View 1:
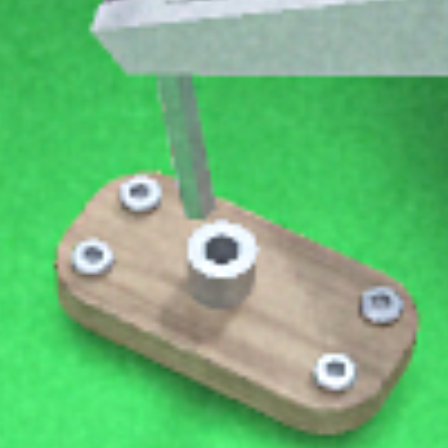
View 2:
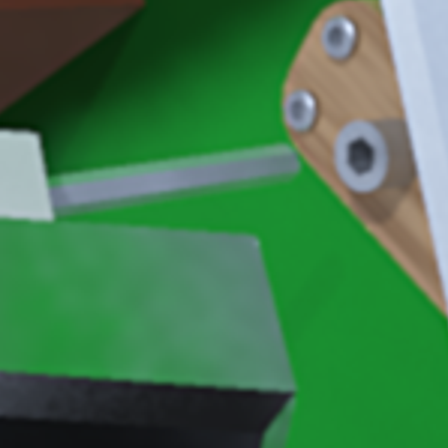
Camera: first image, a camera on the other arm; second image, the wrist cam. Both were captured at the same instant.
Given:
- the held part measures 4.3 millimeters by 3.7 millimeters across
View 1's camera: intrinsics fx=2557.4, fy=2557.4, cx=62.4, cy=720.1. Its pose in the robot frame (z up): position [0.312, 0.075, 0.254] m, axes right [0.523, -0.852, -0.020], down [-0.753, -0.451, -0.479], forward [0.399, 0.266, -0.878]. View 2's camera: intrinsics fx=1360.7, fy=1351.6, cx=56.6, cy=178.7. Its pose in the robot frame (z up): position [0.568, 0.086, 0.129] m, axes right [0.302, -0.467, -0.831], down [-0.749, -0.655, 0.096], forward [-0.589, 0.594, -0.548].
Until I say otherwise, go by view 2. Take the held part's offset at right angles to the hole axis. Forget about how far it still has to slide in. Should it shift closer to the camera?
Yes

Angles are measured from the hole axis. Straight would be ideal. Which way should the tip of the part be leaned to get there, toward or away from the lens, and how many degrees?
Away from the lens, 8.8°

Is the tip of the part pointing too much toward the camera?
Yes

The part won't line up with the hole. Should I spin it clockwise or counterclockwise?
Spin it 15.0° clockwise.

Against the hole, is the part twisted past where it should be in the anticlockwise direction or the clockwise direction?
anticlockwise

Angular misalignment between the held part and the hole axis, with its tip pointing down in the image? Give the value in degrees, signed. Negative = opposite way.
-1.2

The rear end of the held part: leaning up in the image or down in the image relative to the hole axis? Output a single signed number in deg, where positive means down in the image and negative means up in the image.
1.2
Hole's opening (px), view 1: (221,249)
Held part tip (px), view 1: (199,207)
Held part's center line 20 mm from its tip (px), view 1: (178,98)
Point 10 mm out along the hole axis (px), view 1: (224,194)
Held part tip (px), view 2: (290,162)
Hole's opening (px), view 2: (360,156)
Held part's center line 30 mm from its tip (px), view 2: (56,196)
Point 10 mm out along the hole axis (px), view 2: (297,163)
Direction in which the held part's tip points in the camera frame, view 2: [0.90, -0.13, 0.41]
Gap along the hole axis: 8.3 mm
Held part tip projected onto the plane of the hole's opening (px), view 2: (341,156)
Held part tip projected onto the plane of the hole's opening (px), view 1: (197,252)

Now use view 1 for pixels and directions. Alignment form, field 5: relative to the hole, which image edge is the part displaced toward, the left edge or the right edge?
Left edge

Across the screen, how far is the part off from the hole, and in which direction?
2.9 mm to the left
